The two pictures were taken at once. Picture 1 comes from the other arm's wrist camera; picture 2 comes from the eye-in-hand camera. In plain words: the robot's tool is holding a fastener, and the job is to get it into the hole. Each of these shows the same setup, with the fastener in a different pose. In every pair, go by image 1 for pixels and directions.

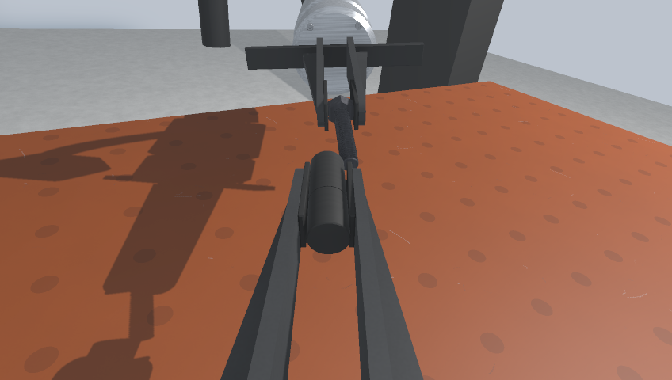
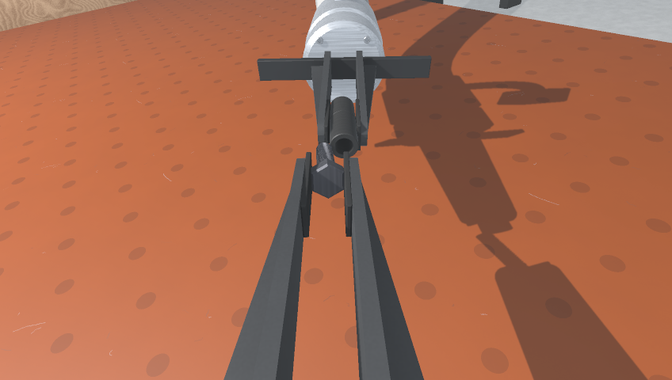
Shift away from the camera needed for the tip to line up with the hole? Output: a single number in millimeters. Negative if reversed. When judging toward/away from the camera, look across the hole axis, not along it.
-1.6

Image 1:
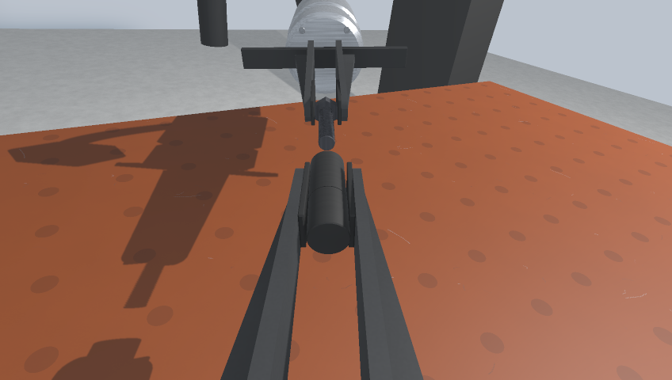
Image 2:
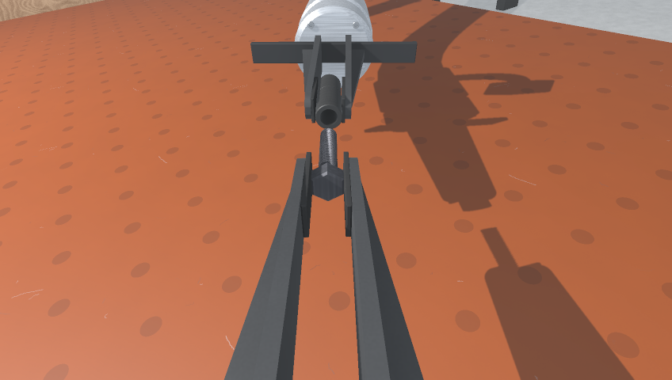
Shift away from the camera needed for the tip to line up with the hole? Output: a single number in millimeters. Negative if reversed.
0.0

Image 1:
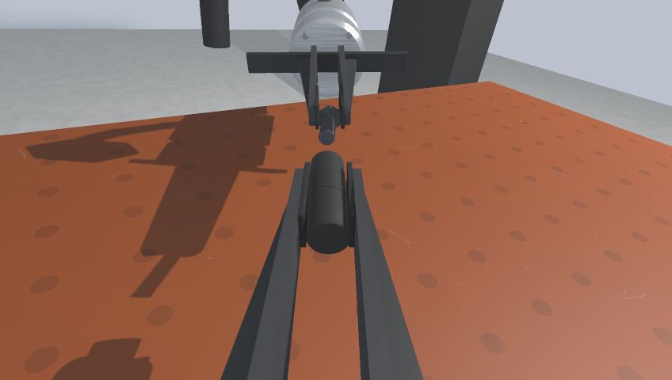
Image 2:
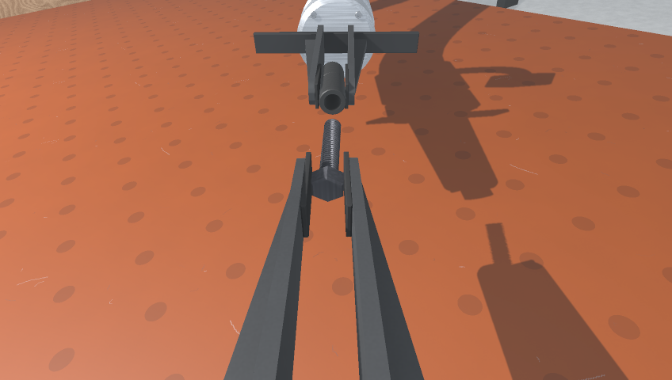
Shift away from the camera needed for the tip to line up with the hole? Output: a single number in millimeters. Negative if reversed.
-0.3
